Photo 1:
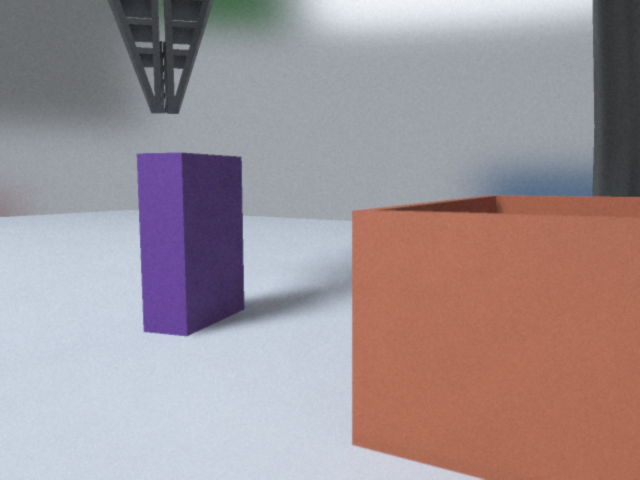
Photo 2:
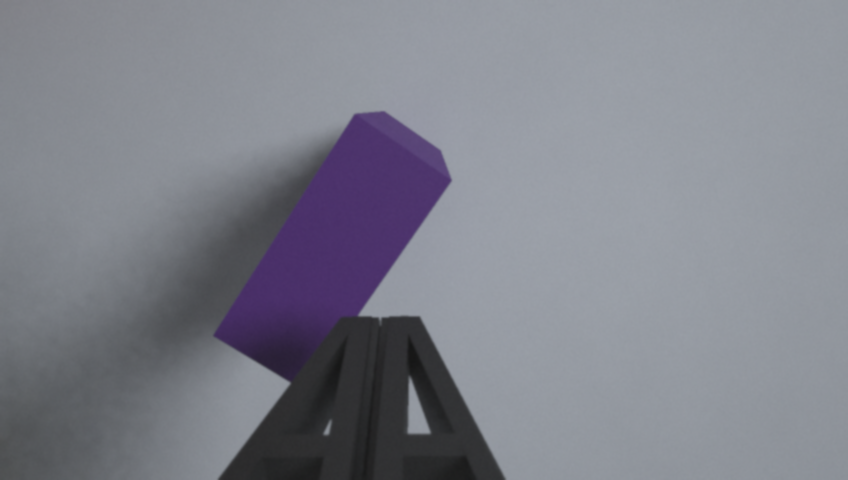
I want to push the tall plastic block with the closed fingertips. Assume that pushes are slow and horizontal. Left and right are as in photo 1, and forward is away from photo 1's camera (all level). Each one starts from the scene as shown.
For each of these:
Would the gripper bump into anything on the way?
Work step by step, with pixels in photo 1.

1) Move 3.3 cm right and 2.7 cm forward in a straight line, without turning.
Path of the gripper's tip: [165, 110] to [249, 116]
Height above the table: 9.1 cm to 9.1 cm
Nothing is in the way.
Answer: No

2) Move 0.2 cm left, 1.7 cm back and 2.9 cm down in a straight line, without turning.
Path of the gripper's tip: [165, 110] to [150, 179]
Height above the table: 9.1 cm to 6.1 cm
After 2.2 cm, a finger hits the tall plastic block at [162, 156].
Answer: Yes

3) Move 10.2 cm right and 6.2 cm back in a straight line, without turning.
Path of the gripper's tip: [165, 110] to [432, 85]
Height above the table: 9.1 cm to 9.1 cm
Nothing is in the way.
Answer: No
